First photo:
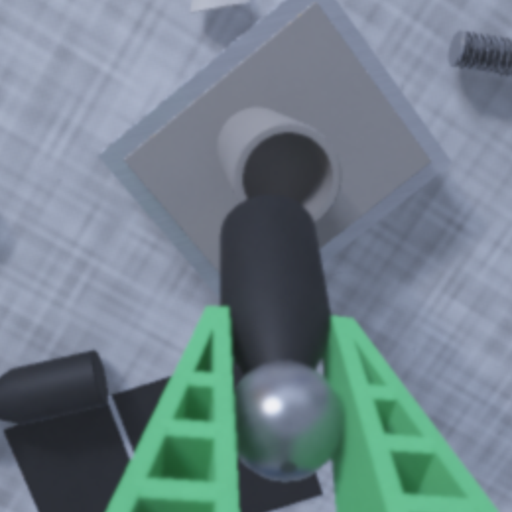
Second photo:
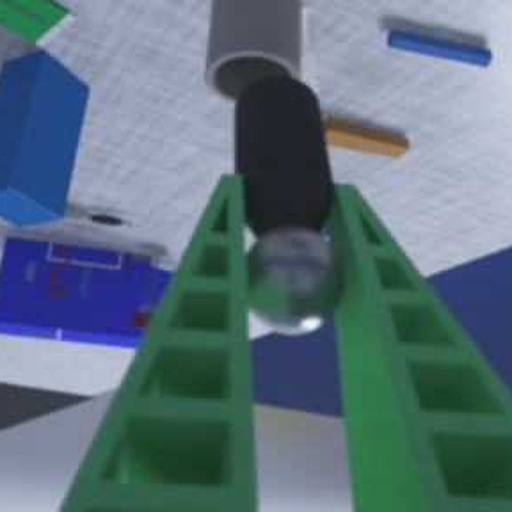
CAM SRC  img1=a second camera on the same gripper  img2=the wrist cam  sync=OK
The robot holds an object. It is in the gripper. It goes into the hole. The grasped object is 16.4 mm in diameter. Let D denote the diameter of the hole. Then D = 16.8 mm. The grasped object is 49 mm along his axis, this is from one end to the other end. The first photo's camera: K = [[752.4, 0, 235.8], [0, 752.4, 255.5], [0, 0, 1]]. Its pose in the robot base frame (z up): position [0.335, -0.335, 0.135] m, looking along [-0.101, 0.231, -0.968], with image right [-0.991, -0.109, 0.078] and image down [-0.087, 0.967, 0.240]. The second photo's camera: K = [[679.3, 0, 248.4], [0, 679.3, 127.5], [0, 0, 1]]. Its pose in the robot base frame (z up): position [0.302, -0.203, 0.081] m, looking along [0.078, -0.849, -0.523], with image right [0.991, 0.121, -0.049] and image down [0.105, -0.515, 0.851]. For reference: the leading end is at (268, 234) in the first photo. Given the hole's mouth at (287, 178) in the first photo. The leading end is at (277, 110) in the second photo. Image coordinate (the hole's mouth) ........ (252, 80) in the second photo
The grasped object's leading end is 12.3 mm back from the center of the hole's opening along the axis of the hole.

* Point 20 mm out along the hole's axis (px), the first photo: (305, 195)
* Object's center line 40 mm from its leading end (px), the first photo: (283, 412)
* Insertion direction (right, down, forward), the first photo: [-0.08, -0.24, 0.97]
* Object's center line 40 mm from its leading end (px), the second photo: (290, 271)
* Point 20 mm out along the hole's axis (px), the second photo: (248, 164)
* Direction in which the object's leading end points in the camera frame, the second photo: [-0.02, -0.59, 0.81]
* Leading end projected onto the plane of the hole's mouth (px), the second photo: (278, 58)
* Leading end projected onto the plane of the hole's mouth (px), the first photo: (260, 220)

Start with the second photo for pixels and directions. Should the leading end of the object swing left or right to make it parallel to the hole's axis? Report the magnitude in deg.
Right, 3°

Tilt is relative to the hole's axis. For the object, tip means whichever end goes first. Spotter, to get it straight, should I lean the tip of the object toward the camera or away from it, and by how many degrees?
Toward the camera, 22°

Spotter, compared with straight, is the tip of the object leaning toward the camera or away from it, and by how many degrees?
Away from the camera, 22°

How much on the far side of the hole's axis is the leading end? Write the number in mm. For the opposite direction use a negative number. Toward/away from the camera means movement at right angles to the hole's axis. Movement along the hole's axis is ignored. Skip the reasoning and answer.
-7.7

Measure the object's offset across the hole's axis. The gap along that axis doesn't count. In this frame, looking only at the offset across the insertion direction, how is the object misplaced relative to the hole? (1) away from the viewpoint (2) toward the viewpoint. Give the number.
2
